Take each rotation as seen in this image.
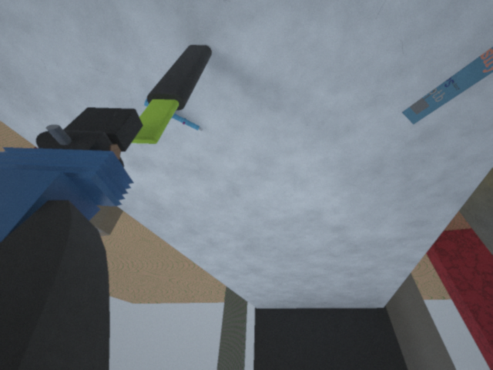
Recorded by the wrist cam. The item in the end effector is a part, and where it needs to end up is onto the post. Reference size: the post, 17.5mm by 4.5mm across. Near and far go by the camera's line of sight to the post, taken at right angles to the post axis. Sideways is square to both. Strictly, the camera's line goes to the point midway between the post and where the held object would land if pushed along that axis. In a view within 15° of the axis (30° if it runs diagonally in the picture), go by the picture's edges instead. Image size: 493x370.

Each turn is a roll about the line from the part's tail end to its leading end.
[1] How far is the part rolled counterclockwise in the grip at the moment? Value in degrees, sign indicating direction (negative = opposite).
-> 0
